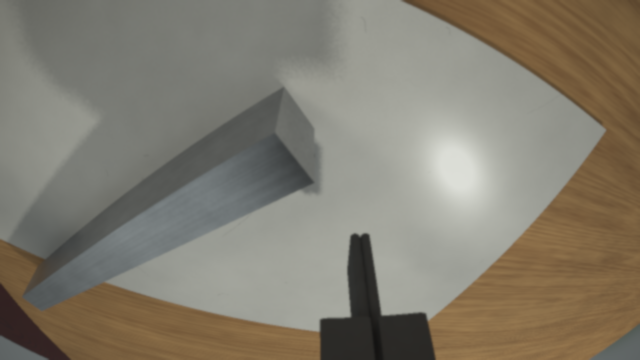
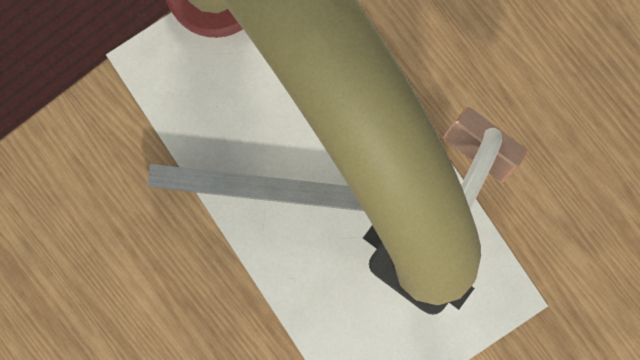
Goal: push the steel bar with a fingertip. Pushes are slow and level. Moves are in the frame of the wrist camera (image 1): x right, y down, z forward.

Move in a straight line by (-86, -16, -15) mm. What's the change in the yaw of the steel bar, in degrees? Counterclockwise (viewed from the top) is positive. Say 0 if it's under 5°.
15

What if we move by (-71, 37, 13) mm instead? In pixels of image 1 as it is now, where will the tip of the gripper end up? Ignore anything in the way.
(193, 320)

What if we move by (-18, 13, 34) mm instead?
(310, 262)

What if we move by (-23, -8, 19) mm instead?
(299, 224)
